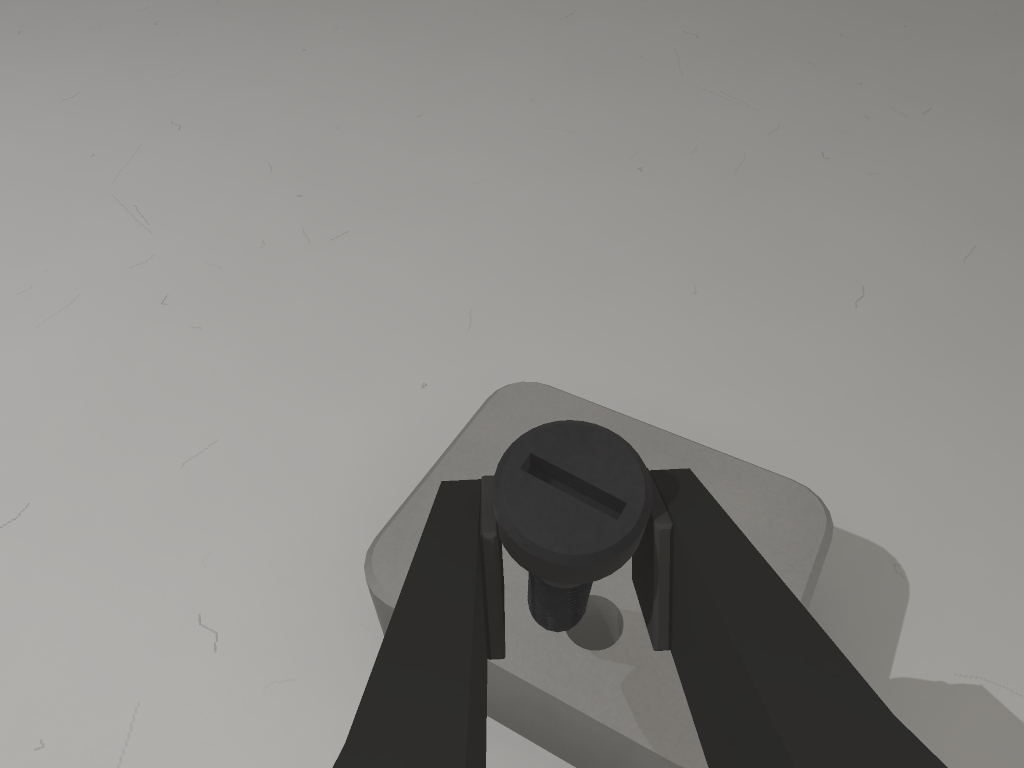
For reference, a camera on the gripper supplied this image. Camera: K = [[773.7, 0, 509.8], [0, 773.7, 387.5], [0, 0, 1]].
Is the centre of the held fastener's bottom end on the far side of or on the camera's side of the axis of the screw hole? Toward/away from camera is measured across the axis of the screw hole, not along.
Camera's side
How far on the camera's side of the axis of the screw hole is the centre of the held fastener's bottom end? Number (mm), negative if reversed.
3.3
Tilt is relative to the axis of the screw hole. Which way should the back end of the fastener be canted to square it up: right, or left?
It should be canted left.
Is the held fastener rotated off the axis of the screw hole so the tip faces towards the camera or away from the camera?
Away
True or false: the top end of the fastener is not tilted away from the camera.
True
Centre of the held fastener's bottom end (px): (556, 603)
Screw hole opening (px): (593, 622)
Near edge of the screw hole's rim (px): (592, 650)
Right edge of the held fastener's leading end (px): (585, 606)
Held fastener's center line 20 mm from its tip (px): (562, 562)
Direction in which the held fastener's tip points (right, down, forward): [0.01, 0.53, 0.85]
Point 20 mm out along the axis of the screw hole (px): (599, 564)
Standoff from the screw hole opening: 11.9 mm
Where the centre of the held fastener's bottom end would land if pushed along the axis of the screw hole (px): (556, 635)
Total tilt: 12°
